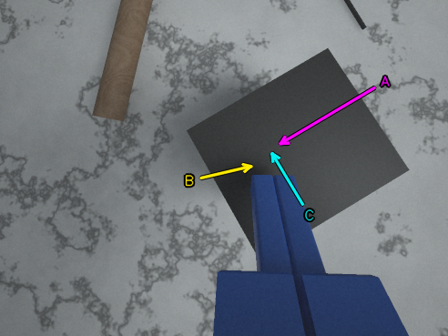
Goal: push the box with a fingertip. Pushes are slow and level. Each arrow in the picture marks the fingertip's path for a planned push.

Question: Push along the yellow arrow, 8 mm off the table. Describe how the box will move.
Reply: It slides, and turns counterclockwise by about 15° (seen from above).
